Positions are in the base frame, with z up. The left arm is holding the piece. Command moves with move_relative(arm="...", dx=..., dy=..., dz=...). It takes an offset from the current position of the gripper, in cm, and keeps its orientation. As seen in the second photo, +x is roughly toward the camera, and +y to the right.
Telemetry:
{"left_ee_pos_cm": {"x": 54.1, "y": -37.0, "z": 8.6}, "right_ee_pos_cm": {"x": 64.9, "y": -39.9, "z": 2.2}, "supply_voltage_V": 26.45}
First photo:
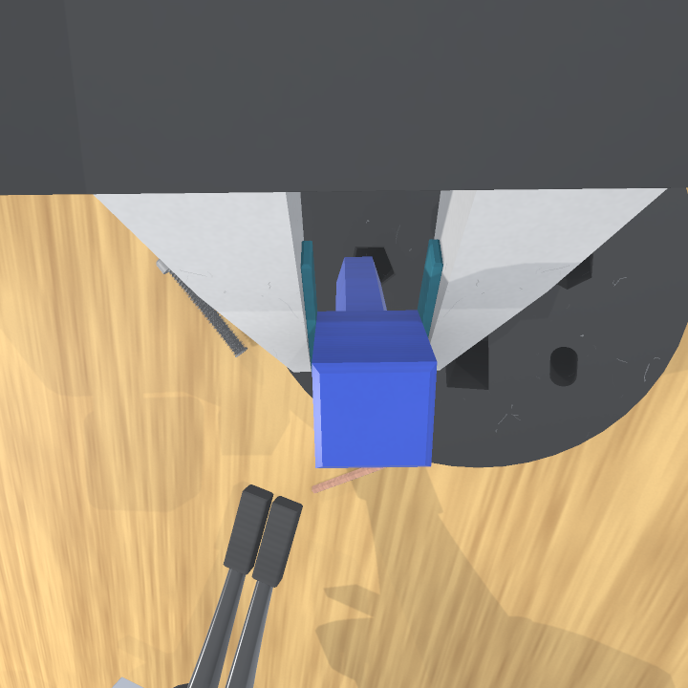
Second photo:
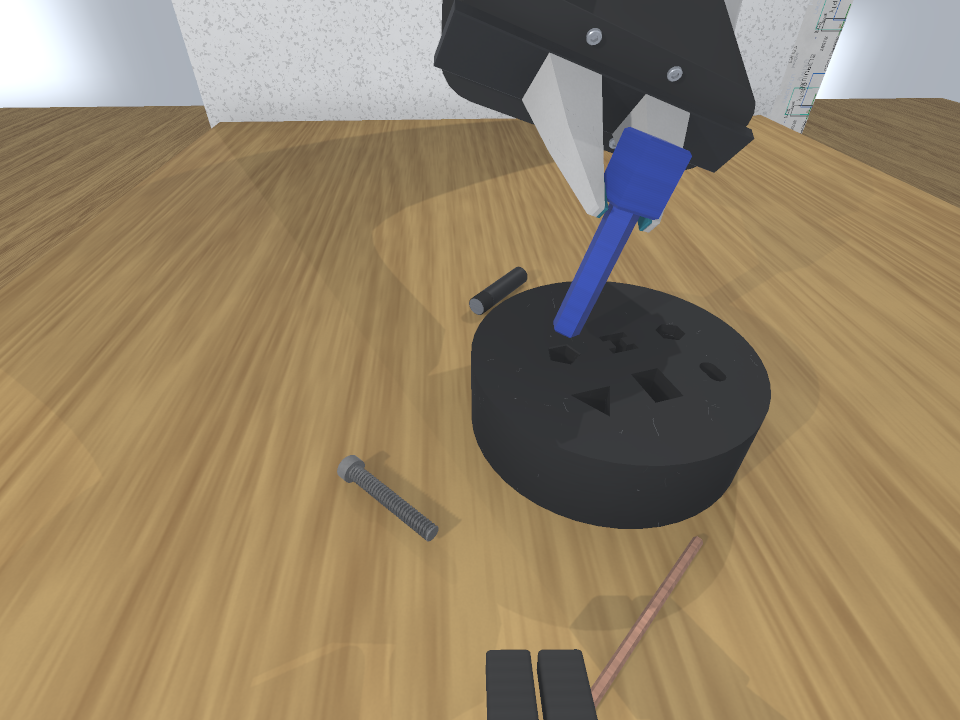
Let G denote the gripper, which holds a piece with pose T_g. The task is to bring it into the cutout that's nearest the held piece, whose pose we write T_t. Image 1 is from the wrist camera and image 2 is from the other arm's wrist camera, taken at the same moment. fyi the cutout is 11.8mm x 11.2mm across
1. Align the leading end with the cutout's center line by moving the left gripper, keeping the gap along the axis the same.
move_relative(arm="left", dx=0.1, dy=0.1, dz=0.0)
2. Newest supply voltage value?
26.45 V
